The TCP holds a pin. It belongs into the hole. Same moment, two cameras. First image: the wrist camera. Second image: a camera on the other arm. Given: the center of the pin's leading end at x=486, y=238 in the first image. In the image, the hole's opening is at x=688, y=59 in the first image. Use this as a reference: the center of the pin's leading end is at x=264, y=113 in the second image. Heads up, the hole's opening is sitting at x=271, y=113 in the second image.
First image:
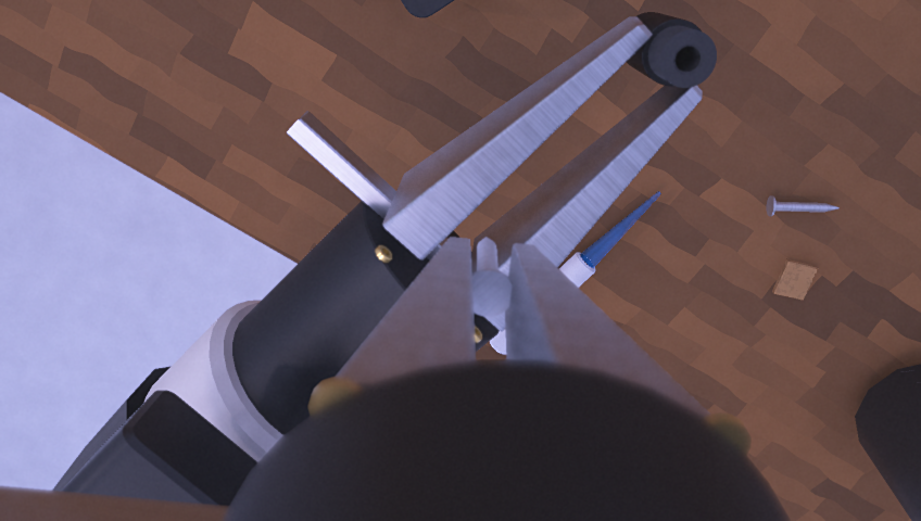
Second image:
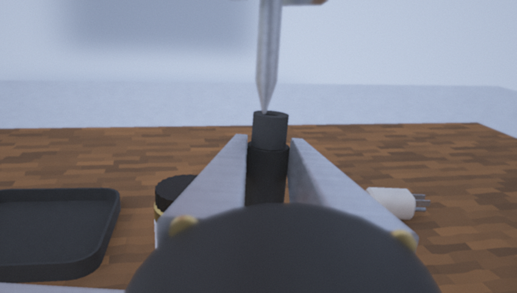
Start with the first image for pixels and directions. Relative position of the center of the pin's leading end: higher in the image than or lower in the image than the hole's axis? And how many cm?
Lower, 4.0 cm
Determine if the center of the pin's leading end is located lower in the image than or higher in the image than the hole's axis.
Lower
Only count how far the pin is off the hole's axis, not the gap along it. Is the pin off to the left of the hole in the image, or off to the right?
It's off to the left.
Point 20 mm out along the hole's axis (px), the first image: x=716, y=71
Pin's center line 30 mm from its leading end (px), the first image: x=488, y=289
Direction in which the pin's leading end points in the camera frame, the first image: [0.02, -0.37, 0.93]
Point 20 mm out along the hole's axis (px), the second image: x=276, y=58
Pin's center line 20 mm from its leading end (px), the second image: x=270, y=13
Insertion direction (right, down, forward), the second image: [-0.08, 0.96, 0.27]
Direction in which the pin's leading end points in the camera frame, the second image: [-0.06, 0.96, 0.27]
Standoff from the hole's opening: 1.2 cm
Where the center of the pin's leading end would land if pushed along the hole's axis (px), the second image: x=259, y=167
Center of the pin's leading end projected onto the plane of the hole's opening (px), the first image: x=485, y=221
